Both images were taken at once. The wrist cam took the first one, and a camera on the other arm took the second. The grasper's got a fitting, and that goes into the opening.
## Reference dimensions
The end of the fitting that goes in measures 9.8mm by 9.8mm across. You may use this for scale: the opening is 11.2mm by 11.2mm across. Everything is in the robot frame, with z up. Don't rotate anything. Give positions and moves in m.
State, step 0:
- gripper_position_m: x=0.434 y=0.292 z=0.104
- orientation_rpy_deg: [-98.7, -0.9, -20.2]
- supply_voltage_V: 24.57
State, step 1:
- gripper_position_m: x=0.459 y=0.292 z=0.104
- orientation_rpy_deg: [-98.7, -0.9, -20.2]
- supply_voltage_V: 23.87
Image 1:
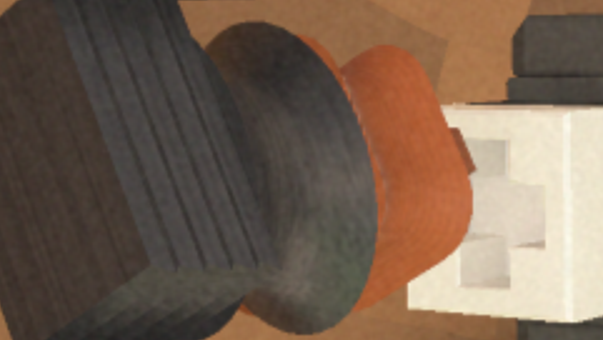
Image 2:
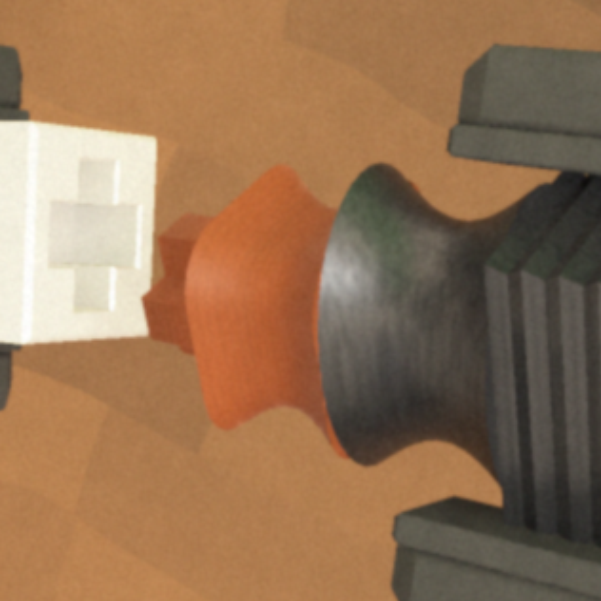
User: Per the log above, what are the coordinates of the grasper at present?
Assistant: x=0.459 y=0.292 z=0.104
